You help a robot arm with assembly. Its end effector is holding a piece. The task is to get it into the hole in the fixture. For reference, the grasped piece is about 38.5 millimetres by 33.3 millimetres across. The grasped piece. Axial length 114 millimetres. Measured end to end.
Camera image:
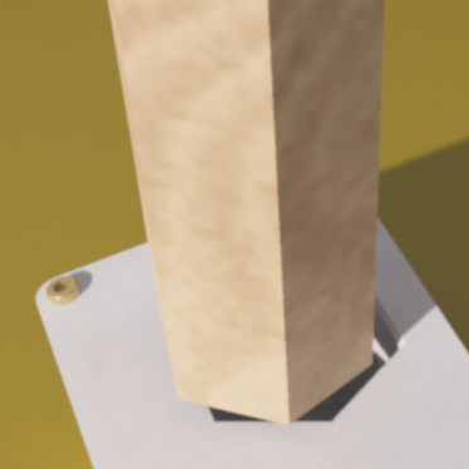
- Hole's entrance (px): [291, 344]
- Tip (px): [265, 339]
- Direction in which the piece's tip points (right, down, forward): [-0.05, 0.59, 0.80]
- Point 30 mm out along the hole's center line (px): [252, 213]
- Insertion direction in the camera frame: [0.13, 0.63, 0.77]
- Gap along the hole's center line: 4 mm
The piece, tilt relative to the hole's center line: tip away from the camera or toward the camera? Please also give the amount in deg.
Away, 6°
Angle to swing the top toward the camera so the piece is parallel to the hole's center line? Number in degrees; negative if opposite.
-6
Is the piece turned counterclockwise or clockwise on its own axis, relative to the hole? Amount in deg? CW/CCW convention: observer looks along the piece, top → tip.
Clockwise, 8°
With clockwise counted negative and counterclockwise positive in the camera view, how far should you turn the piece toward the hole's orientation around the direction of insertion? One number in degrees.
+8°
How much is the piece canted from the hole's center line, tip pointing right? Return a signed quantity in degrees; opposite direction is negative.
-9
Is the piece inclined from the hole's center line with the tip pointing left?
Yes
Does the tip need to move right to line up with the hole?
Yes
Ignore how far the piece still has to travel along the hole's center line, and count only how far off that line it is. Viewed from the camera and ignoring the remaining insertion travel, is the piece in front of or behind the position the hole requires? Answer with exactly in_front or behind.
in_front
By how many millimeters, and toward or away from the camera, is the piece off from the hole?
1 mm toward the camera.
